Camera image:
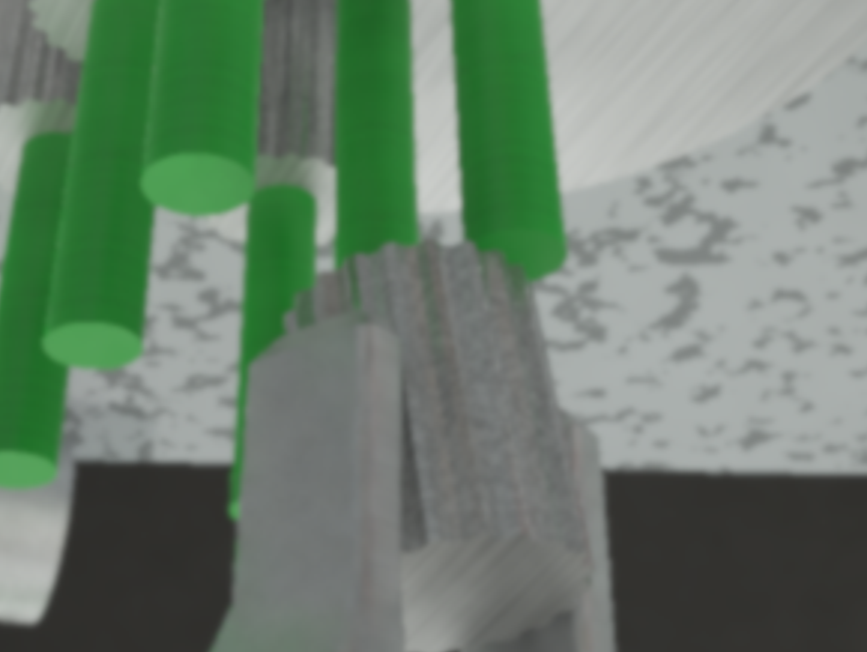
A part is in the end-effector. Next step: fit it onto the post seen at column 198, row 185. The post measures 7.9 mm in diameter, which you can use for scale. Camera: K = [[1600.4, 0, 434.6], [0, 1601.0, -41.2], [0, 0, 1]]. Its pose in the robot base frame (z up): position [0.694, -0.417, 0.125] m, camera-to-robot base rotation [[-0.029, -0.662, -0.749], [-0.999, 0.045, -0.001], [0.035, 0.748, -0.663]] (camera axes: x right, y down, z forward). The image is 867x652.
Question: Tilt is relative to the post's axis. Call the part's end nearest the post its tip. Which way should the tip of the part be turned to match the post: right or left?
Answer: Right

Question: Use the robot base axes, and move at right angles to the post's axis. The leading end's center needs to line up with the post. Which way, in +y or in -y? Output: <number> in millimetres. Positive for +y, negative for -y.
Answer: +14.1

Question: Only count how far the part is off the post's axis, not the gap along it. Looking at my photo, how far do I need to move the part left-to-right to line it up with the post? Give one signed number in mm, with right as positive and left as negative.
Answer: -15.7 mm

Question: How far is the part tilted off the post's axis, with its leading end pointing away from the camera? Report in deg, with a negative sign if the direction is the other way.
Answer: +2.9

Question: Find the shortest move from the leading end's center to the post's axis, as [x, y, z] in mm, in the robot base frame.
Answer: [16.7, 14.1, 0.0]

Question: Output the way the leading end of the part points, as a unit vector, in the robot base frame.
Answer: [-0.04, 0.11, -0.99]

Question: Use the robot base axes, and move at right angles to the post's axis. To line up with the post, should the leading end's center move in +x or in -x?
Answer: +x

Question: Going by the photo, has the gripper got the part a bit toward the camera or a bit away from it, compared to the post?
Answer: A bit away from the camera, 15.2 mm.
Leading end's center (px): (410, 311)
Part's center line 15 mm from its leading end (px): (439, 494)
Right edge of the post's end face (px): (254, 186)
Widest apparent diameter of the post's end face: 114 px
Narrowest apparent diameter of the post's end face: 63 px
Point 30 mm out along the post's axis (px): (165, 626)
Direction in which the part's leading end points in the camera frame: [-0.15, -0.71, 0.69]
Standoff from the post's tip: 1.2 mm
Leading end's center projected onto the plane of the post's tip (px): (409, 297)
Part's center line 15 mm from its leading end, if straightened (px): (415, 500)
